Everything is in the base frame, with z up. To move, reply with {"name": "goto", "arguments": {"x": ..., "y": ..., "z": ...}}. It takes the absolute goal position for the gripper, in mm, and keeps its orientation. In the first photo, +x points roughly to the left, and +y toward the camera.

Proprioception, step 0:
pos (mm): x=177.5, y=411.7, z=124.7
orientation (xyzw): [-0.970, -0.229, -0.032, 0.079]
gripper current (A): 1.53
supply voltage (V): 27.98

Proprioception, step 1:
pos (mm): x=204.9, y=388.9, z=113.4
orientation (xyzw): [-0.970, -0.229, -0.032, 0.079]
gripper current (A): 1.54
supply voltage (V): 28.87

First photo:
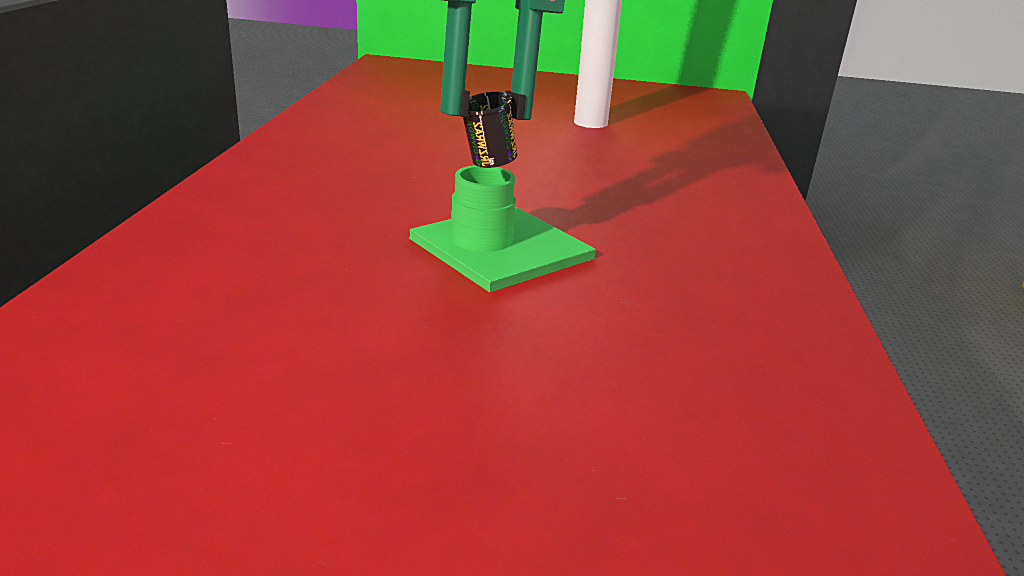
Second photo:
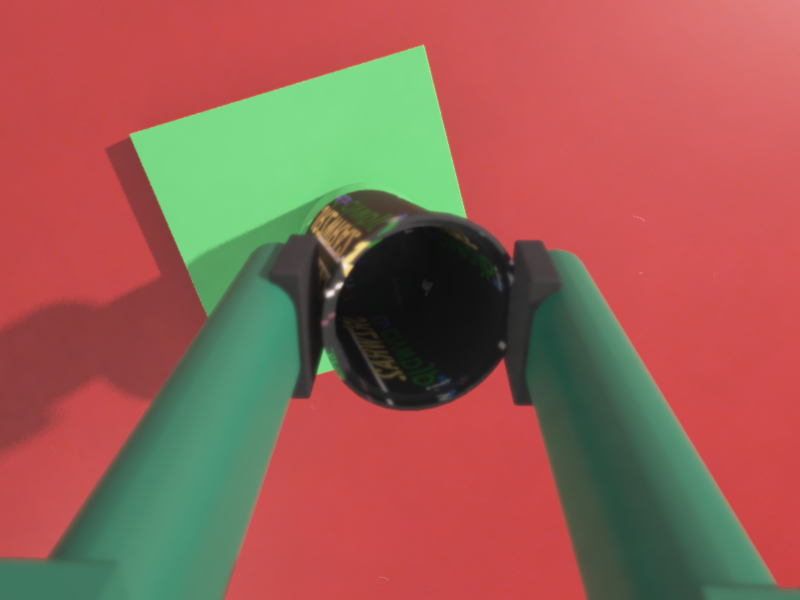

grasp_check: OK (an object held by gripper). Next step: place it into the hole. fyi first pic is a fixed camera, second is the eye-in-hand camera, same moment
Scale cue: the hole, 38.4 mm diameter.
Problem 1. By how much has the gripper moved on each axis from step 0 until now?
x=27.4, y=-22.8, z=-11.3

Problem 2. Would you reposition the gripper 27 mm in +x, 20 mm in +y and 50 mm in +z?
{"name": "goto", "arguments": {"x": 231.9, "y": 408.9, "z": 163.4}}
